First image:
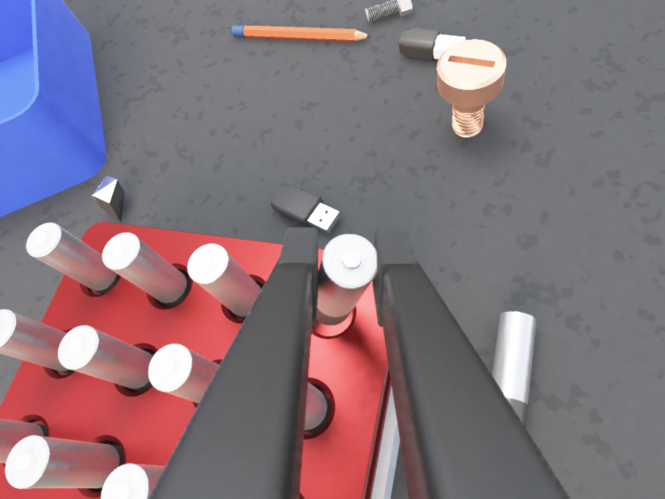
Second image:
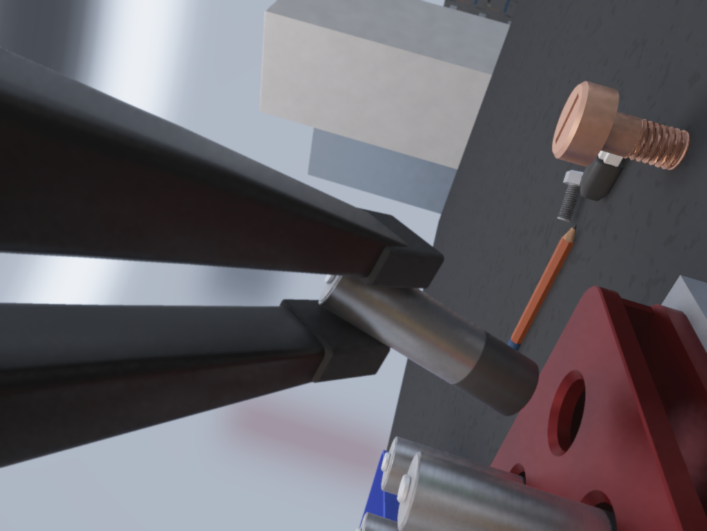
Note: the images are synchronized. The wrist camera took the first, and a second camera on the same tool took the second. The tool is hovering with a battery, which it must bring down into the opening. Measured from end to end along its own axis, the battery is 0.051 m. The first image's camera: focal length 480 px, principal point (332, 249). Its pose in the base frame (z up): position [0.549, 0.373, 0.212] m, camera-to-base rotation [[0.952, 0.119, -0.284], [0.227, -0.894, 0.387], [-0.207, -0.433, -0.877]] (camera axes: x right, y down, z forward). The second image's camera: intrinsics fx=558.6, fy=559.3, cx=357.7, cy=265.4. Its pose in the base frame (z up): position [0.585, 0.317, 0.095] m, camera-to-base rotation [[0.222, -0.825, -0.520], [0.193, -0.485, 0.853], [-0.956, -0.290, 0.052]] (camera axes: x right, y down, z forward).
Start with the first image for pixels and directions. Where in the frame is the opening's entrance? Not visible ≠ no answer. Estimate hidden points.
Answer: (329, 312)

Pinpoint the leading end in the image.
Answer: (330, 305)

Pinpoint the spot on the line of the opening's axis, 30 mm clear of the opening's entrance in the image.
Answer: (309, 281)

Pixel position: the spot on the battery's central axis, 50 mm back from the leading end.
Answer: (351, 260)

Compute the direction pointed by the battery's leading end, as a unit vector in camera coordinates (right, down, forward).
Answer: [-0.11, 0.33, 0.94]

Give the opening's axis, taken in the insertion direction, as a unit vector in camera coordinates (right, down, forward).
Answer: [0.21, 0.43, 0.88]

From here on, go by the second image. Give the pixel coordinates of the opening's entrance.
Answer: (565, 412)

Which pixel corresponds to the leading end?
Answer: (518, 388)

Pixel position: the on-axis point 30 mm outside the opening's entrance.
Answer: (441, 373)

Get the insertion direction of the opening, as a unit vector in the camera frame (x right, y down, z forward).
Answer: [0.96, 0.29, -0.05]

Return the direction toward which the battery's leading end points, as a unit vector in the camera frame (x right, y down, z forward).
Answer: [0.84, 0.52, 0.16]

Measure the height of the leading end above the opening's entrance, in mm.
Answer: 12.7 mm

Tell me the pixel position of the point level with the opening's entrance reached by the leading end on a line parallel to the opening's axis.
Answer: (572, 405)

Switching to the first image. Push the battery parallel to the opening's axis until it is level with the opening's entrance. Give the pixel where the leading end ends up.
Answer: (337, 316)

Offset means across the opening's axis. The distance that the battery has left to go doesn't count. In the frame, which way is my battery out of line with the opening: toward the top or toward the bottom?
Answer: bottom

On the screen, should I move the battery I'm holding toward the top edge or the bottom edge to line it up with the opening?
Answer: top

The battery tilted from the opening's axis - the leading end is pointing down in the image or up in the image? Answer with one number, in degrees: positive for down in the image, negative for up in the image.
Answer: -6.7

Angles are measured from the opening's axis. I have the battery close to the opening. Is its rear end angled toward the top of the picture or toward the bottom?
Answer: Bottom

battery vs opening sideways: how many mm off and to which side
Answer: 3.2 mm, right

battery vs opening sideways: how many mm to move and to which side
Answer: 3.2 mm, left

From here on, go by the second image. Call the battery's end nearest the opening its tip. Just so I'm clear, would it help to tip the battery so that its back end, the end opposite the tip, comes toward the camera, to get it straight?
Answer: No
